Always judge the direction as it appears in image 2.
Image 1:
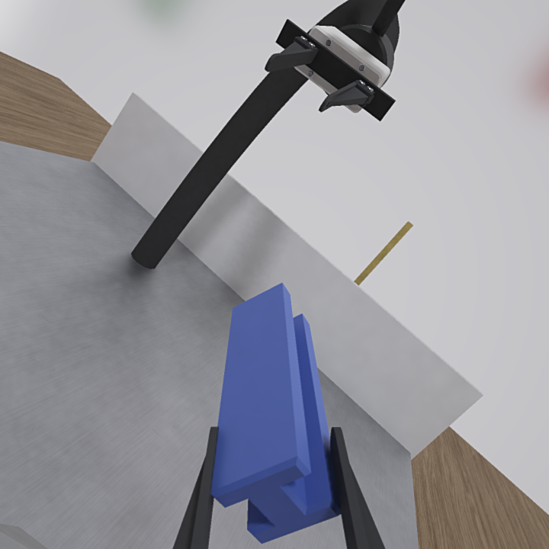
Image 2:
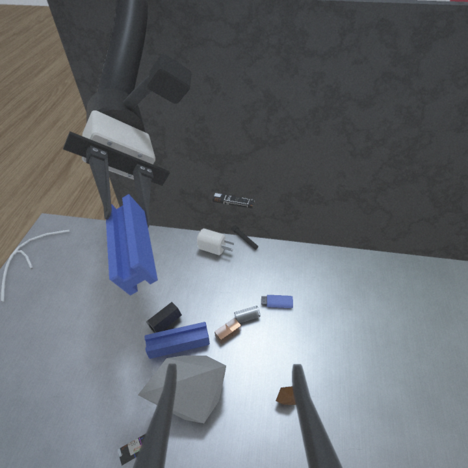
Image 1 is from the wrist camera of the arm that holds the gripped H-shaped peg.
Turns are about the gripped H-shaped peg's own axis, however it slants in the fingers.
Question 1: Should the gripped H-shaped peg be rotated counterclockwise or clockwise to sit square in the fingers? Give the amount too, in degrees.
counterclockwise, 31 degrees

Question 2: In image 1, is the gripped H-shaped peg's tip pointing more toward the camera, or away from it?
away
